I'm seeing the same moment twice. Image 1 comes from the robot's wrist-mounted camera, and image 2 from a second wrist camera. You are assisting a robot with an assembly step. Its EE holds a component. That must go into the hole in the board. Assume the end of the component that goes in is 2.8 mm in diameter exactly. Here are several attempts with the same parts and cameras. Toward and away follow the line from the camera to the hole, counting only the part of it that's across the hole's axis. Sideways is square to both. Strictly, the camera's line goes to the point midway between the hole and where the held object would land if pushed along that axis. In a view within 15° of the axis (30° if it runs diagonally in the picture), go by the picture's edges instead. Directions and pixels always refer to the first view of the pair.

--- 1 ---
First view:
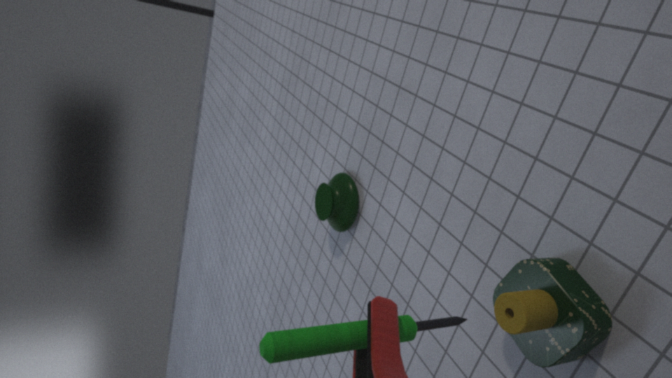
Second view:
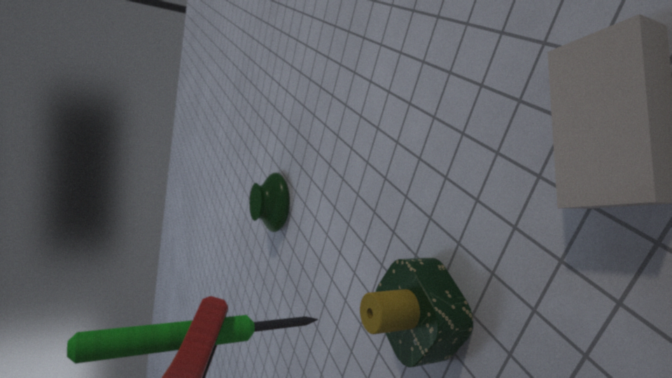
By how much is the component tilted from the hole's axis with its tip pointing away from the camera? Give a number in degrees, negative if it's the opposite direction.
0
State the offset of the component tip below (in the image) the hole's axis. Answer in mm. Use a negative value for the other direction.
0.0
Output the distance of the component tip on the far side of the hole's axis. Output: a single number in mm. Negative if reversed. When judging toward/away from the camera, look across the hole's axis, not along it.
0.0
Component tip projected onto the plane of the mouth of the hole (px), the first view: (509, 313)

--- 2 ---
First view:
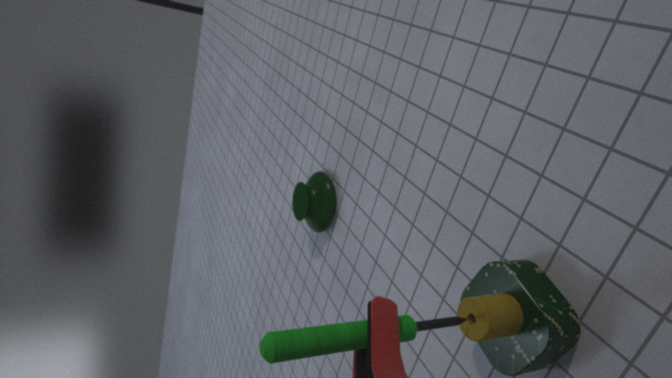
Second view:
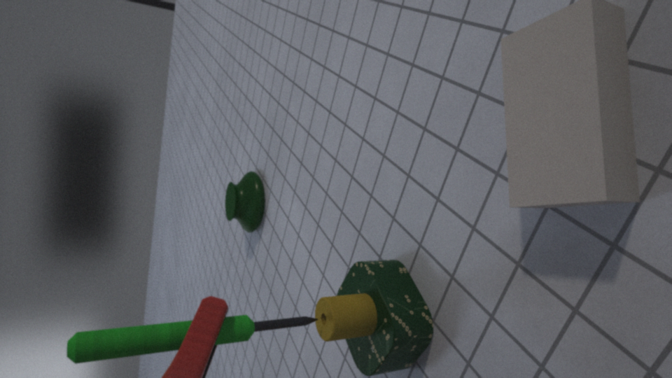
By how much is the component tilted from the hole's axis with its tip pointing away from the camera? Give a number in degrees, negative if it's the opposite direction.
0
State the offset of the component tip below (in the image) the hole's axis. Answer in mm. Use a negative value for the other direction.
-0.1
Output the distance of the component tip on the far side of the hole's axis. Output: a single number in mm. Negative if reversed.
-0.1
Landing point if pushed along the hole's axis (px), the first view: (471, 318)

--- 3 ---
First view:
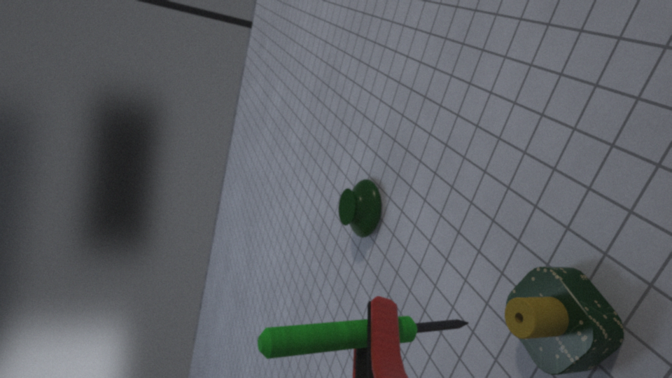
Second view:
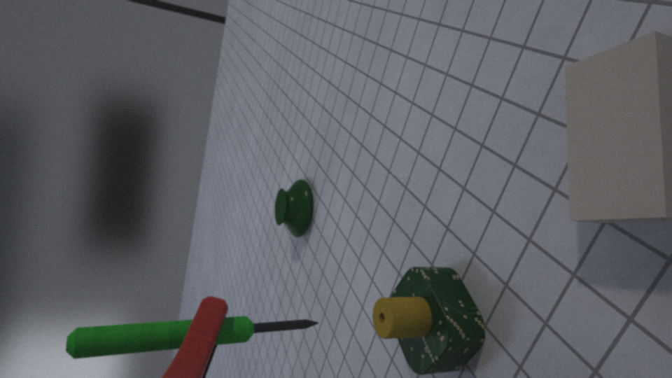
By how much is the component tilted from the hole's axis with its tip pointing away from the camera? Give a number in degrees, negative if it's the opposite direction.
2
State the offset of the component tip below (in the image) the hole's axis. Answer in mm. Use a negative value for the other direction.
0.7
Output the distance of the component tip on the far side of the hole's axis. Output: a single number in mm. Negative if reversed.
-2.7
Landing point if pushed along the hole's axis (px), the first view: (525, 319)

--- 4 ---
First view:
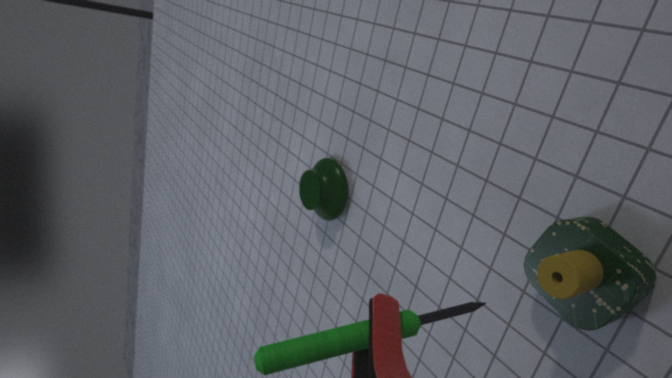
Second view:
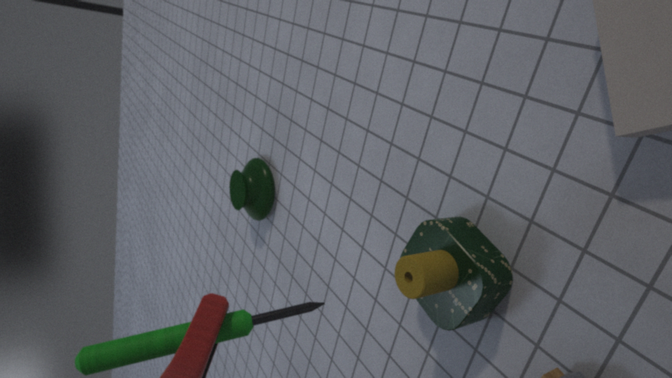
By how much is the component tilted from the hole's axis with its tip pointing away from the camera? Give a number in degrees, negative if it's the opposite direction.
-26
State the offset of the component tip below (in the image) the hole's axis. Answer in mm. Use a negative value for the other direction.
1.1
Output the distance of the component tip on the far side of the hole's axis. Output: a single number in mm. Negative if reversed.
7.6
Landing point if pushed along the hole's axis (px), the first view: (538, 287)

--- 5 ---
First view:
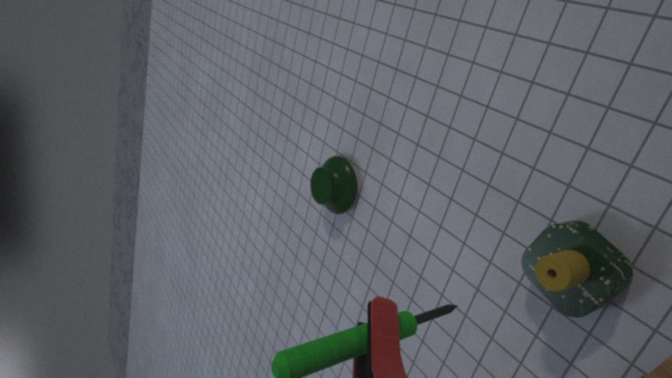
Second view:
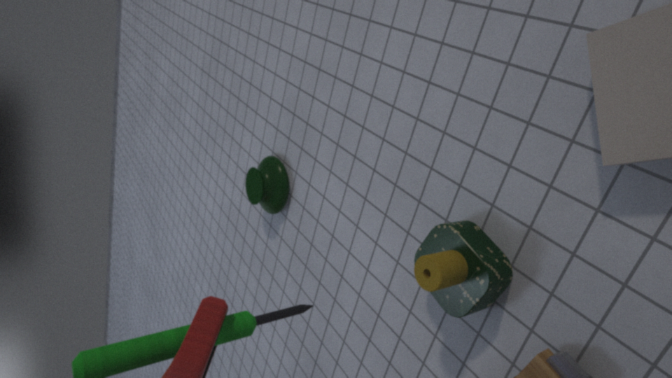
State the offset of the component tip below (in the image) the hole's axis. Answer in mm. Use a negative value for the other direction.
0.1
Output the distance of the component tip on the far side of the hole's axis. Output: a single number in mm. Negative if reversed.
8.4
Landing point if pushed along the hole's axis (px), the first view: (532, 280)
